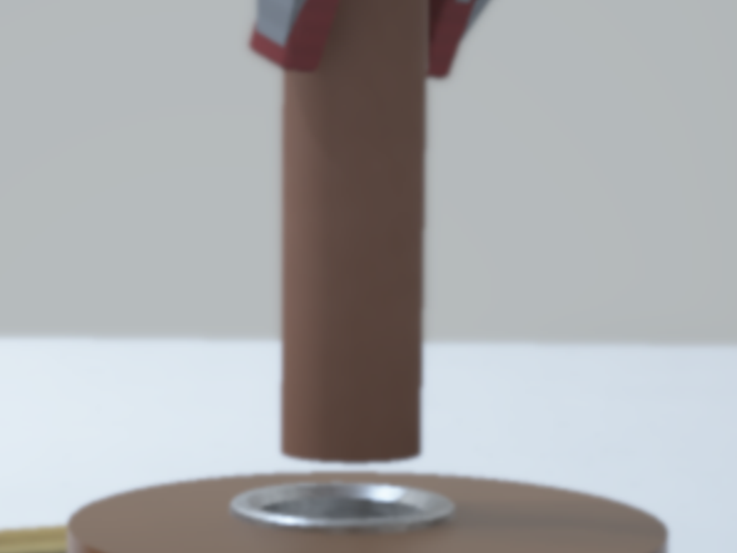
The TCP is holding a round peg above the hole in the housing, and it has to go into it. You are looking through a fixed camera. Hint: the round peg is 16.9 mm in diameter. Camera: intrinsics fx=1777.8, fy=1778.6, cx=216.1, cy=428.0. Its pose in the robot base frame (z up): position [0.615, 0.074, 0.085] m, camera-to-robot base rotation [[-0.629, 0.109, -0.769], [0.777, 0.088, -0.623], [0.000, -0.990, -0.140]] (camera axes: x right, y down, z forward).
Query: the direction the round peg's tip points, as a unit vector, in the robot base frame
[0.00, 0.00, -1.00]
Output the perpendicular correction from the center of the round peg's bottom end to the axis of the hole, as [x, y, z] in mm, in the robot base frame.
[-0.1, -1.3, 0.0]
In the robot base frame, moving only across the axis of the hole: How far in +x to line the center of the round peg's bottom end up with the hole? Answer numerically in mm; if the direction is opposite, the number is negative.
-0.1
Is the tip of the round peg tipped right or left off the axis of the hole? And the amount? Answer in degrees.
0 degrees
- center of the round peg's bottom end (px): [350, 452]
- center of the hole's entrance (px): [342, 500]
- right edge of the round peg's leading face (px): [421, 453]
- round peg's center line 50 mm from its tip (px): [355, 26]
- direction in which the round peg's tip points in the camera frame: [0.00, 0.99, 0.14]
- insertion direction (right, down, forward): [0.00, 0.99, 0.14]
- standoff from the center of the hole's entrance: 6.0 mm
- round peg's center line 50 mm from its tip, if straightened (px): [355, 26]
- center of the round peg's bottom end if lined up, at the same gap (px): [342, 451]
